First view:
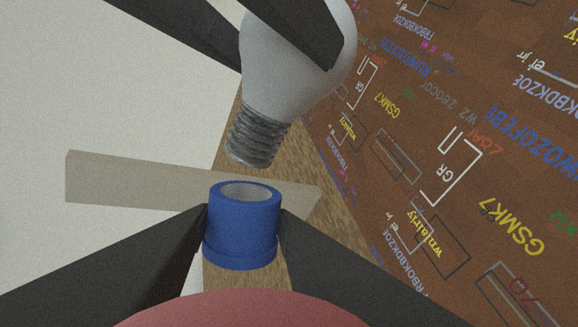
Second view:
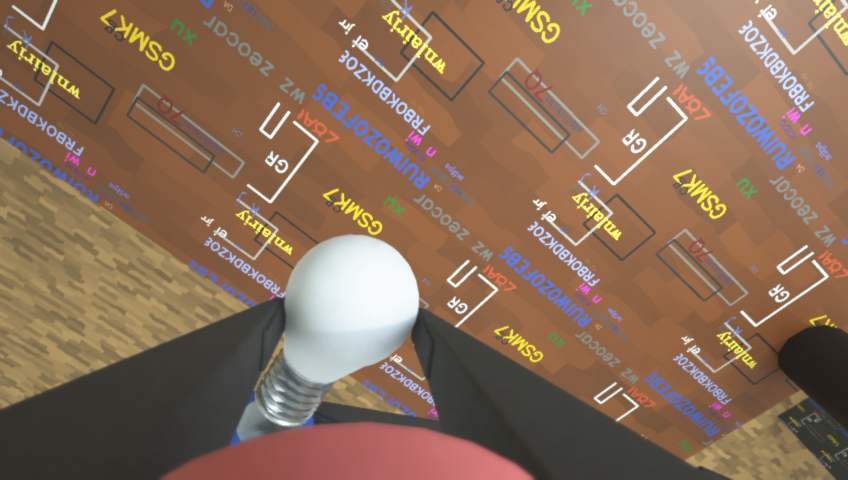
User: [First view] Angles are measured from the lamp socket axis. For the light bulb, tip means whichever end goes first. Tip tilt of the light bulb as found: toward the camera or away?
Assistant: As found, the tip is tilted 12° away from the camera.
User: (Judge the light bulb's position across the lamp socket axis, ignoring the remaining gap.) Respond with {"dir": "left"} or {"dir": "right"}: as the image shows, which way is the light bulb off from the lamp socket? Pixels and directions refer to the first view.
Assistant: {"dir": "left"}
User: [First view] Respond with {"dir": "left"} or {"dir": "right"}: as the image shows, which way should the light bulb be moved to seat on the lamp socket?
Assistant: {"dir": "right"}
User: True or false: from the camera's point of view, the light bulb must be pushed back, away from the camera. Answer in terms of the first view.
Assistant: True
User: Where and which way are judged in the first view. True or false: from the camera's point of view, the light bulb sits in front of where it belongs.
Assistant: True
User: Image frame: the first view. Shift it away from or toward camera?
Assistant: Away
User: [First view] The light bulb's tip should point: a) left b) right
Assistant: b
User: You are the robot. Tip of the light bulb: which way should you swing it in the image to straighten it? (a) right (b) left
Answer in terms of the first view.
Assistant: a
